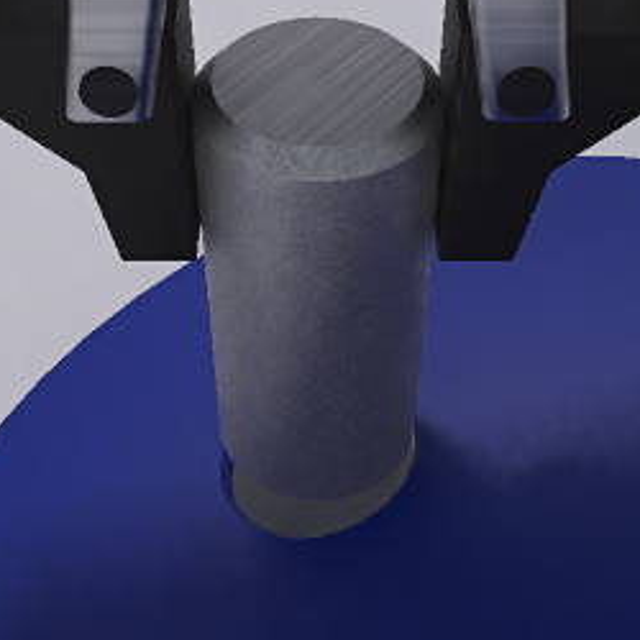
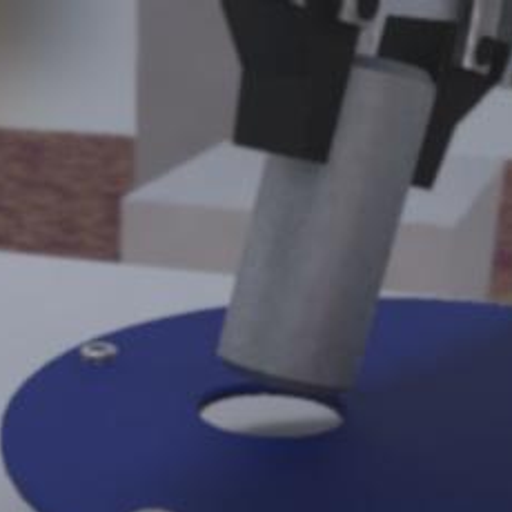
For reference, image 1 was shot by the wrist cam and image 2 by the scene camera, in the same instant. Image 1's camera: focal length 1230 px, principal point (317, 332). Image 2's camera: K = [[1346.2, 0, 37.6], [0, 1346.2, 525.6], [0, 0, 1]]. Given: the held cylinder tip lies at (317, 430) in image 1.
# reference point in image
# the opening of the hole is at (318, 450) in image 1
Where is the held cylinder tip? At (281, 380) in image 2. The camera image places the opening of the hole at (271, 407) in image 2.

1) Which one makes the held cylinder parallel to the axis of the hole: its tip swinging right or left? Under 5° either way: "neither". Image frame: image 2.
right
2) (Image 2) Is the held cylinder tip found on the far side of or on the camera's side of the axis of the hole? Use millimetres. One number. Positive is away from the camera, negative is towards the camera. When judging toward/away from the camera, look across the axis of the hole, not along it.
+0.4
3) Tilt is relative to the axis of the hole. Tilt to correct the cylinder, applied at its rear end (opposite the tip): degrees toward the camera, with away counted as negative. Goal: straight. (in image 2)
12°
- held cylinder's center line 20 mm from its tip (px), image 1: (317, 311)
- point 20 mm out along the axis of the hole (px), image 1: (266, 338)
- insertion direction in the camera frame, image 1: [0.27, 0.66, 0.70]
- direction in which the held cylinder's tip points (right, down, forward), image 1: [0.00, 0.67, 0.74]
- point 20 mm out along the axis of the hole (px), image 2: (279, 285)
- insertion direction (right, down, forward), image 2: [0.02, 0.90, 0.44]
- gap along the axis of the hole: 4.5 mm
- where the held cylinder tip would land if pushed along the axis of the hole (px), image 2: (280, 407)
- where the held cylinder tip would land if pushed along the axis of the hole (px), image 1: (328, 453)
